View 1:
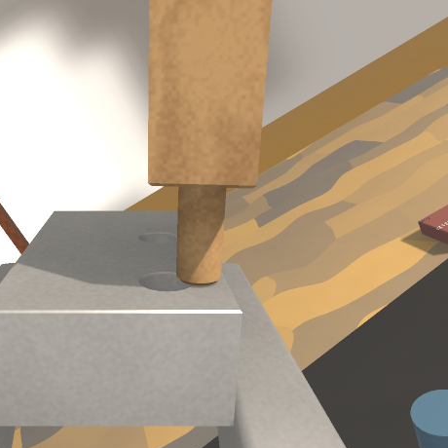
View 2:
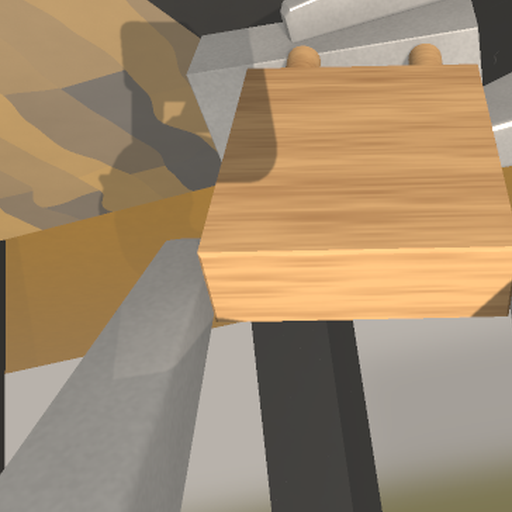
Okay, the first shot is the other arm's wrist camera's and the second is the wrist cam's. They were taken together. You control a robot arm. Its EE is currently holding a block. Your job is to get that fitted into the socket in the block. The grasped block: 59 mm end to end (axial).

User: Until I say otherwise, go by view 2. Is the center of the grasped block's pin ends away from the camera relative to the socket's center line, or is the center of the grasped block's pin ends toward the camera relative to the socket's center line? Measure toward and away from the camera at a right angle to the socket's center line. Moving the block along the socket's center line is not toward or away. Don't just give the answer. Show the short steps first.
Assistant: View 2: tip at (364, 58), socket at (371, 87)
View 1: tip at (200, 255), socket at (161, 256)
Let g be the gap along the axis, d the offset away from view 2's camera, and s the offset to the right in view 2
s ≈ -1.3 mm
In view 2 it looks -5.2 mm out along the axis: 0.5 g + 0.87 d + 0.01 s = -5.2
In view 1 it looks 0.3 mm out along the axis: 0.95 g + 0.04 d - 0.31 s = 0.3
Solving: g = 0.1 mm, d = -6.0 mm
Answer: toward
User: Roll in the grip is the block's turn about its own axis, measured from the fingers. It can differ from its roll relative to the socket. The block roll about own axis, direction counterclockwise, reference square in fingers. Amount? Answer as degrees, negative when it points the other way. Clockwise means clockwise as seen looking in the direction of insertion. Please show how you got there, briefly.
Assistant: Across its tip, its midline runs from (288, 59) to (440, 56)
Square in the fingers, that would run from (288, 59) to (440, 56)
So it's rolled about 0°
Answer: 0
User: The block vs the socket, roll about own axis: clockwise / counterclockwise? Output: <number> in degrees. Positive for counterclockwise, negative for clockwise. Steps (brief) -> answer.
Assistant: Across its tip, its midline runs from (288, 59) to (440, 56)
Matched to the socket, that would run from (290, 70) to (440, 46)
So it's rolled about 9° clockwise
Answer: -9
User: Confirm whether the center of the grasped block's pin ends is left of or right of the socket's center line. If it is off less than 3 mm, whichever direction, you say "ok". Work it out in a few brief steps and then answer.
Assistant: Tip at (364, 58), socket at (371, 87)
Gap along the axis ≈ 0.1 mm
Pushed straight in, it lands at (364, 58)
Its miss has a component of 6.9 px left
Scale that way ≈ 5.3 px/mm
Offset = 6.9 / 5.3 = 1.3 mm
Answer: ok
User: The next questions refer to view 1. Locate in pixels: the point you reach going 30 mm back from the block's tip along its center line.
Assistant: (209, 52)
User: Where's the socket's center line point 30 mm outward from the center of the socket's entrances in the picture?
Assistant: (165, 53)
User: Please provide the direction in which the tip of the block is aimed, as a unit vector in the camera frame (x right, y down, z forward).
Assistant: [0.00, 0.95, 0.32]
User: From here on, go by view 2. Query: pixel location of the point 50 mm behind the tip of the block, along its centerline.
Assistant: (361, 240)
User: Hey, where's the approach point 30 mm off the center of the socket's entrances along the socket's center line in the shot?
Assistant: (370, 183)
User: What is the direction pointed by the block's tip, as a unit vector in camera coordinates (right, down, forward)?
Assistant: [-0.01, -0.68, 0.73]
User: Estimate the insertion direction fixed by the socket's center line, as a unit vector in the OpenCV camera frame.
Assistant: [-0.01, -0.68, 0.73]
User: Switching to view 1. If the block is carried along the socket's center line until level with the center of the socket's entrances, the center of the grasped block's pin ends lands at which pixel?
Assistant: (200, 255)
